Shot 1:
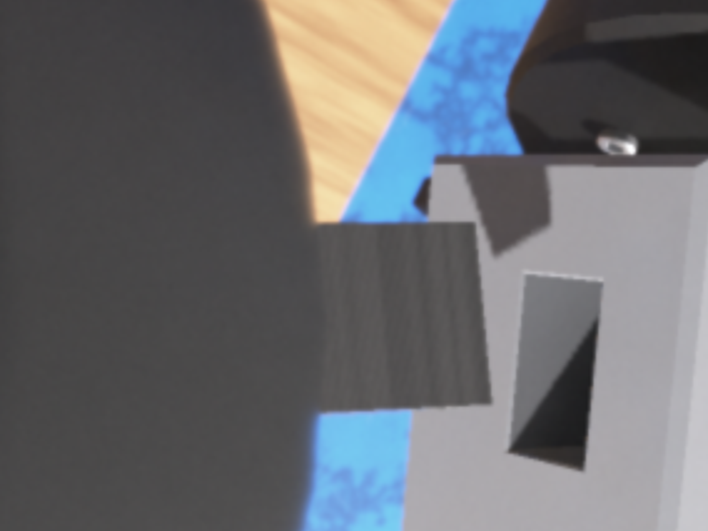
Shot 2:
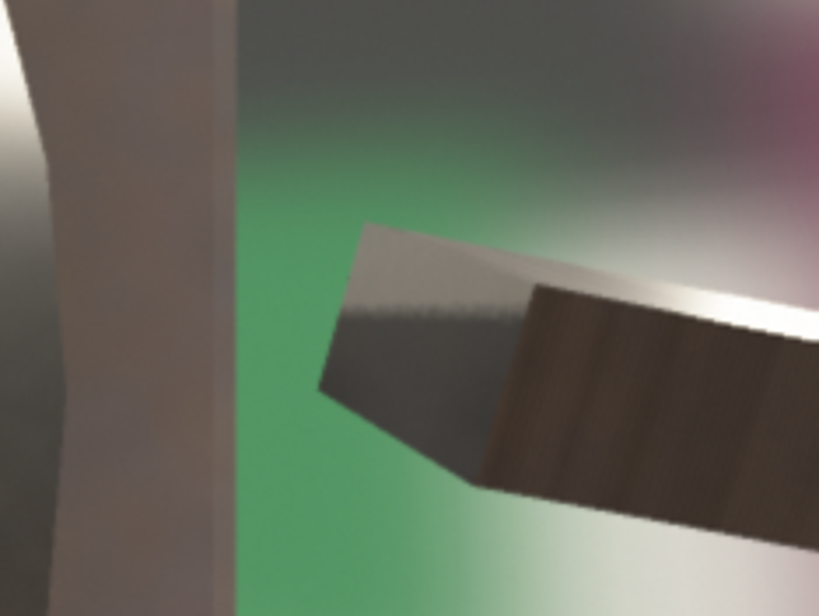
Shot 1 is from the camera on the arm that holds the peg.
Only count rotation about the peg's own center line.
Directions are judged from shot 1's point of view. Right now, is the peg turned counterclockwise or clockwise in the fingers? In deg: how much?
6° counterclockwise

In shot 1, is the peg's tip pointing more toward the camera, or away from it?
away

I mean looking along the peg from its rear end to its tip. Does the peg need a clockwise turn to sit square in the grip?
yes
